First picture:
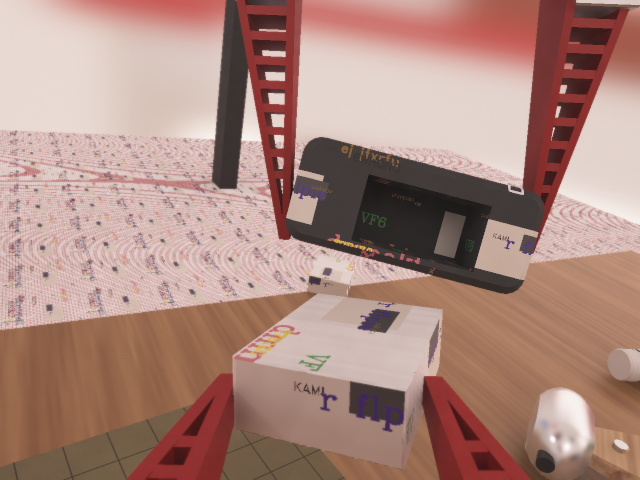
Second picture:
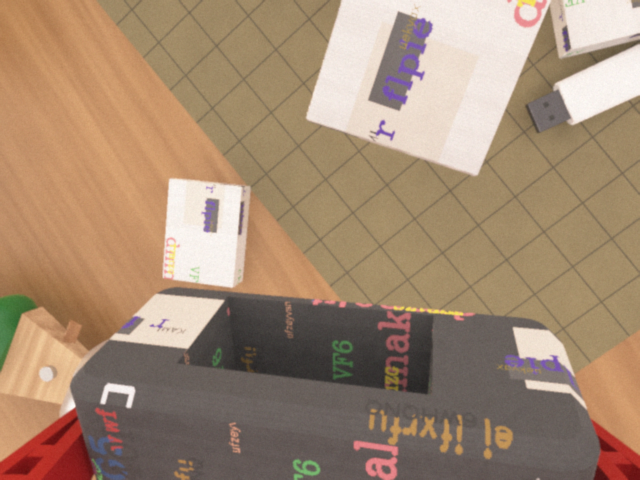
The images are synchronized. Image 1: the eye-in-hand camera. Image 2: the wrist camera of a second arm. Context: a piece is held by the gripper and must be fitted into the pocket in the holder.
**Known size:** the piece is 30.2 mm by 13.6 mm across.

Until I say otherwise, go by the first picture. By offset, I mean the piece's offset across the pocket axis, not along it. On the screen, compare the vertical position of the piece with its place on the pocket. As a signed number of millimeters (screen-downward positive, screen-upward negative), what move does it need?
-24.0 mm

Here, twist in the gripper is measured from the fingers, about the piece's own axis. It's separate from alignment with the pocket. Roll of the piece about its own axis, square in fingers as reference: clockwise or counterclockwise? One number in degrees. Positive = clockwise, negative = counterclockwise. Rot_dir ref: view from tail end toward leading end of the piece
1

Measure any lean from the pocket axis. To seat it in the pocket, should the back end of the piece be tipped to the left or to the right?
right

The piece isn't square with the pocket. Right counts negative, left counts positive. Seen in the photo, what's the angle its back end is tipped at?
20°

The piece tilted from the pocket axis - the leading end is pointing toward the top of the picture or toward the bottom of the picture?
Up

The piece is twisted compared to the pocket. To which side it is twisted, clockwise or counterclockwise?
Counterclockwise

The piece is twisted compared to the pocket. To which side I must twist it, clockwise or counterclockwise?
Clockwise

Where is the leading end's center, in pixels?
(376, 328)

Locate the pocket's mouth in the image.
(421, 223)

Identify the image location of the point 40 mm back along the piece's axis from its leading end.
(316, 407)

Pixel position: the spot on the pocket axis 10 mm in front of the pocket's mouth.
(428, 225)

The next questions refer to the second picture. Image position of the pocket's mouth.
(313, 337)

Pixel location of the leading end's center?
(386, 144)

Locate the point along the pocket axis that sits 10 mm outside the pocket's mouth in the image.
(311, 280)

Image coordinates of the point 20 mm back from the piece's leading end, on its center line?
(428, 29)

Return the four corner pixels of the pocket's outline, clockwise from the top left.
(227, 296), (433, 315), (432, 395), (176, 363)

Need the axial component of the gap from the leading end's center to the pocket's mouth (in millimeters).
23.9 mm

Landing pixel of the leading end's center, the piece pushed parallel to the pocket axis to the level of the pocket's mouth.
(383, 264)

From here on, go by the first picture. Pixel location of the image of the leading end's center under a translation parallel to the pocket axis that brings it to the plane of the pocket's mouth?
(368, 307)

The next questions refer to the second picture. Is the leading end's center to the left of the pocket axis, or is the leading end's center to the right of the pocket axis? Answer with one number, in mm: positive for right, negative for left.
12.1

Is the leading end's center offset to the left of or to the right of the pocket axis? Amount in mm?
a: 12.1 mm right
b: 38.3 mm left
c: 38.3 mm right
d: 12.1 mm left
a

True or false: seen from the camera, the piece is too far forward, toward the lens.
False

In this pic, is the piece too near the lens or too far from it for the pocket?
Too far

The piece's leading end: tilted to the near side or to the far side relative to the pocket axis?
Near side

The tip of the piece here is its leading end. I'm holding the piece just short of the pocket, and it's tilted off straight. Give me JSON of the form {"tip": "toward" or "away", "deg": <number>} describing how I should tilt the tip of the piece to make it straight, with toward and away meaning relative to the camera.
{"tip": "away", "deg": 8}
